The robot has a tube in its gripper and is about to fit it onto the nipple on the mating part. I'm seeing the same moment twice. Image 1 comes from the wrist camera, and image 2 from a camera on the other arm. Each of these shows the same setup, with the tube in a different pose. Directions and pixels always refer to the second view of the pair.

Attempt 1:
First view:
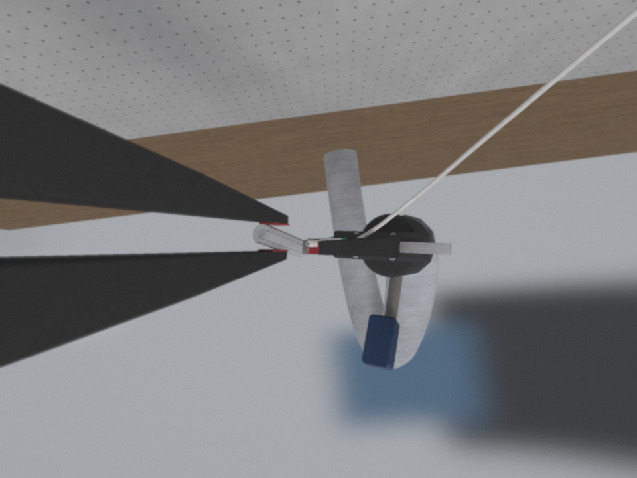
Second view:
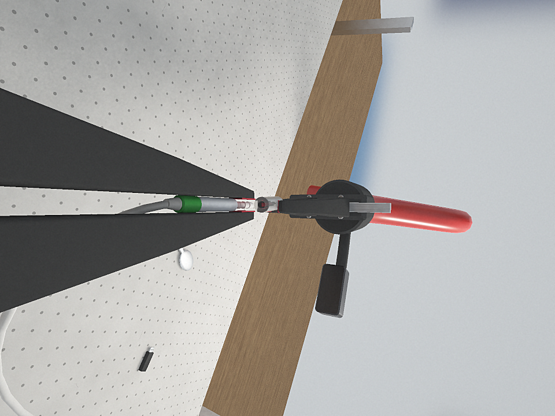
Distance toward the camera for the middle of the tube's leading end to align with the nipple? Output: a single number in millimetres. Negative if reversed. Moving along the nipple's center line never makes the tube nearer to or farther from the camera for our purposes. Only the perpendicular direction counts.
-3
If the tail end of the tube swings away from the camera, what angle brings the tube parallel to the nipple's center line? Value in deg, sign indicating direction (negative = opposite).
-11.6
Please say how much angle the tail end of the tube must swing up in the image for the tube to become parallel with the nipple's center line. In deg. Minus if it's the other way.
-2.3
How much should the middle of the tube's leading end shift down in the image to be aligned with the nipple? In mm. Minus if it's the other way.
0
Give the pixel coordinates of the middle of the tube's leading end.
(261, 204)
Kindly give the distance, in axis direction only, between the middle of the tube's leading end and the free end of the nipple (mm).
7

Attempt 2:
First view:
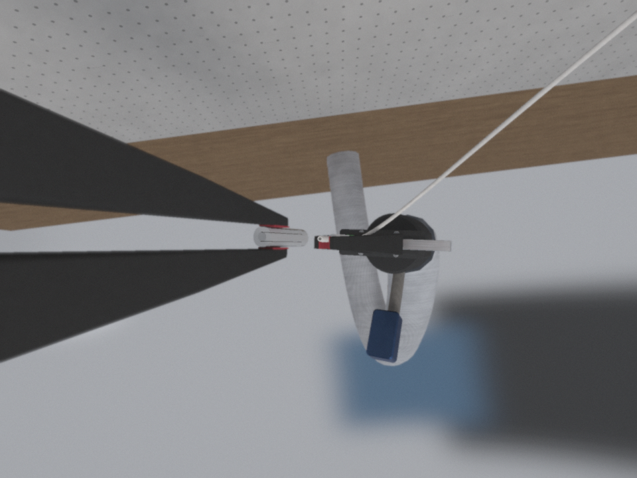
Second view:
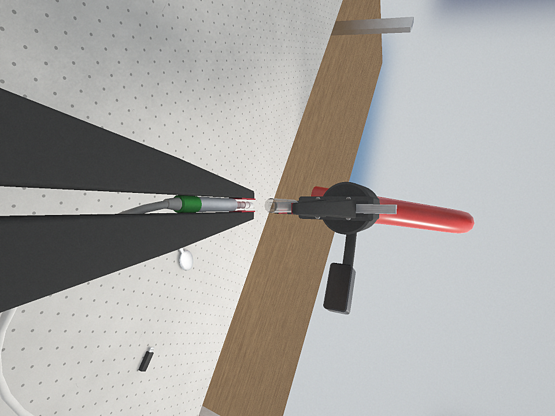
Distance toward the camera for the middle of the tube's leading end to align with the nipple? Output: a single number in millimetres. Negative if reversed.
0
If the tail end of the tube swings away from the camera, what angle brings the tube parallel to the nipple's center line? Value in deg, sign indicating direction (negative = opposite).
0.0
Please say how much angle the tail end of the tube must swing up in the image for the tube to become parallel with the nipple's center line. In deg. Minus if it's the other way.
0.0
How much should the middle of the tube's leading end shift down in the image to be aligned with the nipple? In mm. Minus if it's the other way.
0
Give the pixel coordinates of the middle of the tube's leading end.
(270, 205)
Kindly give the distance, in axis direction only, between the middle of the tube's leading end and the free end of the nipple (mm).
25

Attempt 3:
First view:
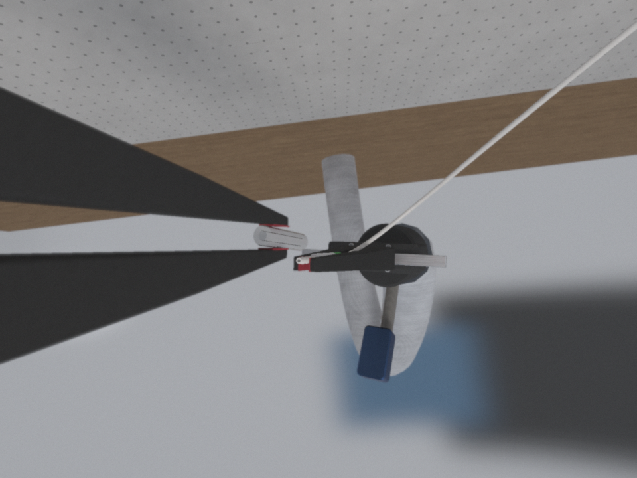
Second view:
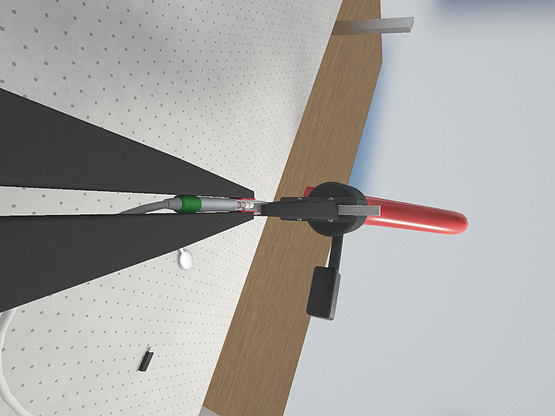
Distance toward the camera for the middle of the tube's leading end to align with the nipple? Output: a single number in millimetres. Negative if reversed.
10
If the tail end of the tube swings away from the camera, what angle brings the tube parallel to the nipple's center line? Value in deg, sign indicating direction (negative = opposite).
-4.2
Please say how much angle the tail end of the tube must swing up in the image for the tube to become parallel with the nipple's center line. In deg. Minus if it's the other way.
0.7
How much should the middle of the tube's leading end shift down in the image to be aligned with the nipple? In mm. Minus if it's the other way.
-1
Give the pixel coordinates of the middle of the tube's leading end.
(237, 206)
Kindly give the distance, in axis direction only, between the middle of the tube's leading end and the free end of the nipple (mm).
1

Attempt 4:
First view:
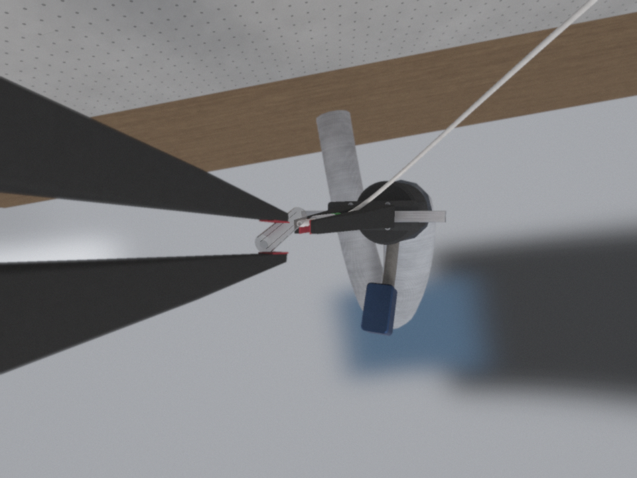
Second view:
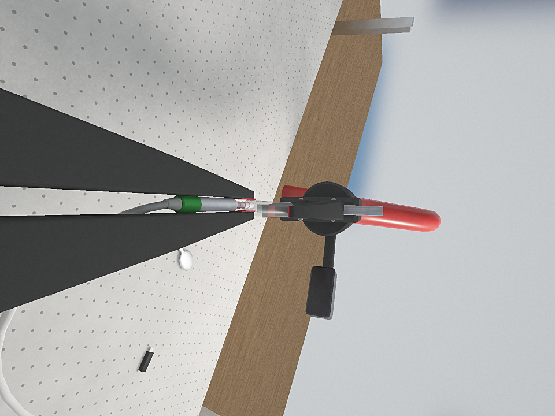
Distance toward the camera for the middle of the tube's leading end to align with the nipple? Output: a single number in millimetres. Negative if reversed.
5
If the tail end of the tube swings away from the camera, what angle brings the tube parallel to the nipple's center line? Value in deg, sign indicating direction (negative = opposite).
18.1
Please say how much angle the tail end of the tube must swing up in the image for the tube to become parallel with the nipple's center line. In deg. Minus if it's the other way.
1.0
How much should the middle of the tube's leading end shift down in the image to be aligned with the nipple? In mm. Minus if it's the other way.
-2
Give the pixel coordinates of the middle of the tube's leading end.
(247, 208)
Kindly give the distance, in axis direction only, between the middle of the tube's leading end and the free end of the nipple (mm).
4
